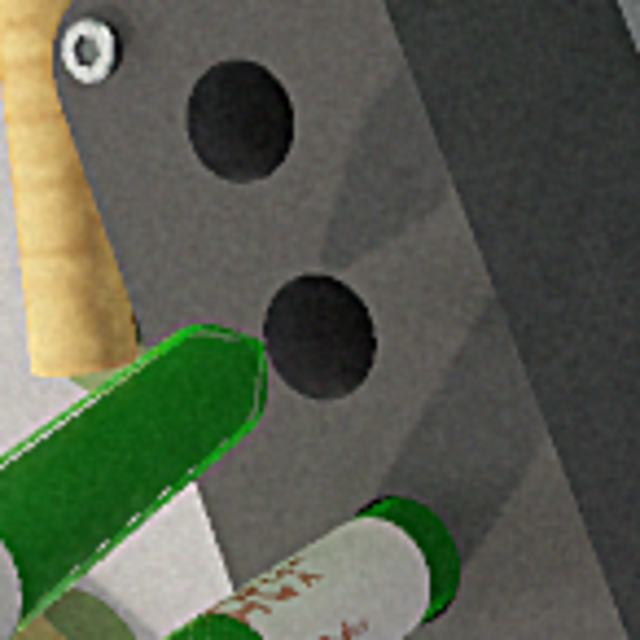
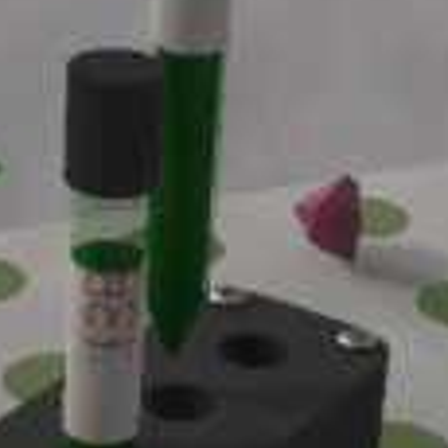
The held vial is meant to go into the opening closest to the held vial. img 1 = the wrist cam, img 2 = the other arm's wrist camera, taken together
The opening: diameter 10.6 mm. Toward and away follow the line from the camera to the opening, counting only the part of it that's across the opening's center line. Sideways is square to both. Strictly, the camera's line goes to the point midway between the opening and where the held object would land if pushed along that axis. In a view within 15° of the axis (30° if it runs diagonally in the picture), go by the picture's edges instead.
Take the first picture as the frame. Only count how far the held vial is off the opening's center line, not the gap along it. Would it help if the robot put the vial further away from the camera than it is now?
No
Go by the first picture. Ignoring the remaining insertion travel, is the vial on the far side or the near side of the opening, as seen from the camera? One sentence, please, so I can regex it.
It is on the far side.
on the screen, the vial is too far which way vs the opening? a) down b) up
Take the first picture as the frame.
b
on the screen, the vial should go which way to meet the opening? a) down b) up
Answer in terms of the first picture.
a
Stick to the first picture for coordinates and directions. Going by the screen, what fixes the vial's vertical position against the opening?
Bring it lower
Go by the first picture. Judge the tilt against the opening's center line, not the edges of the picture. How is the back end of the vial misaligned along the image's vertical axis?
Tilted down
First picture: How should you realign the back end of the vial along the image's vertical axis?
Tilt it up
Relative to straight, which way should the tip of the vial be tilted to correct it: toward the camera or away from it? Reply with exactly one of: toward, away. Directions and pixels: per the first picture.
toward
